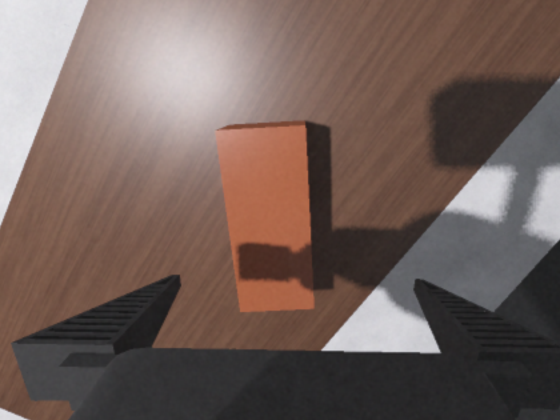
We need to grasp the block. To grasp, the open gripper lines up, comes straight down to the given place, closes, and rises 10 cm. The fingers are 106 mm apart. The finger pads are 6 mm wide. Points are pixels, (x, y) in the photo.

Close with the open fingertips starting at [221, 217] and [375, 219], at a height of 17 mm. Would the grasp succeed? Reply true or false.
true
